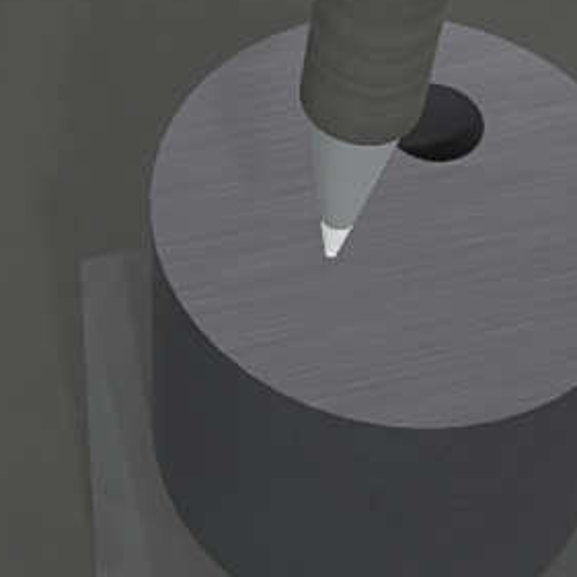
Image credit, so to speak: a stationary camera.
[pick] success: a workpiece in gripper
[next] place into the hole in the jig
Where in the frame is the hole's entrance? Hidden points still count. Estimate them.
(433,122)

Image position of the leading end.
(330,252)

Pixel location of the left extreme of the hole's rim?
(383,114)

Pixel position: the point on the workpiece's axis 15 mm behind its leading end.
(352,140)

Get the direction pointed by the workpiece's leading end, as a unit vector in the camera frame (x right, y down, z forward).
[-0.08, 0.74, 0.66]

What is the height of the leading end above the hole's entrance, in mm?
28.6

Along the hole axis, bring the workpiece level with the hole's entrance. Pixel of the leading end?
(312,432)

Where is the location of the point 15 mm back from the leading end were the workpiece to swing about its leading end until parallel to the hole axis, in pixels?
(342,138)

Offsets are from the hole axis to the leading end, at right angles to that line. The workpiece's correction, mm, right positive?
8.2 mm

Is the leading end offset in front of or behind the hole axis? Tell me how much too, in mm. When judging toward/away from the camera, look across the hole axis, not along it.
40.6 mm in front

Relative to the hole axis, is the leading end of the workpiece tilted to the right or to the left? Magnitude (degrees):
3° left

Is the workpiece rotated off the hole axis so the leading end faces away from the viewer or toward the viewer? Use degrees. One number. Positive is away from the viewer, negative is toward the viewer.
0
